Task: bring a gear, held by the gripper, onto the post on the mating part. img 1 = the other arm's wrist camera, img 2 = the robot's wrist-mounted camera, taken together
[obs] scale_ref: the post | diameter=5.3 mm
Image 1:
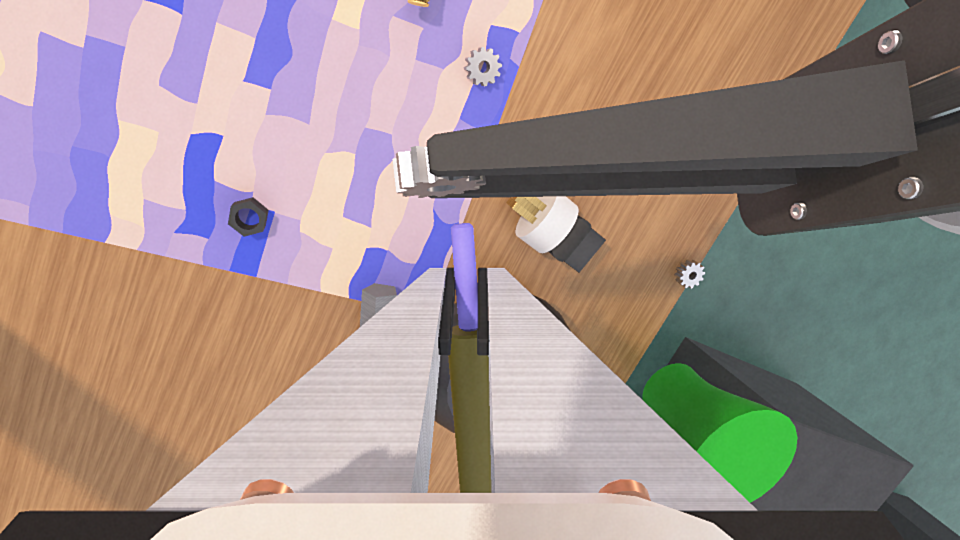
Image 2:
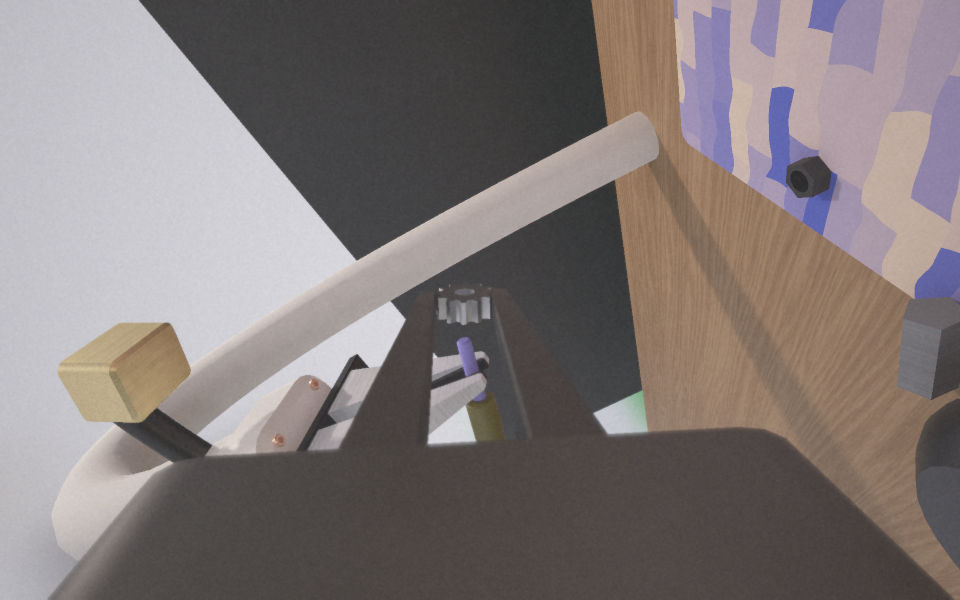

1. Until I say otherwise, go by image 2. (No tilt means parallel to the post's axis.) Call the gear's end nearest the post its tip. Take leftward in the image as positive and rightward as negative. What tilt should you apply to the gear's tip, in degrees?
-11.8°
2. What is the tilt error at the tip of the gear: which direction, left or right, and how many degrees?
Left, 11.8°
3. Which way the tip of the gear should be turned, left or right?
It should be turned to the right.
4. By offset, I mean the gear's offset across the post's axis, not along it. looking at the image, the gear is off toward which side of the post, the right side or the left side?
the right side
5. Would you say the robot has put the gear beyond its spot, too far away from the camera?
Yes
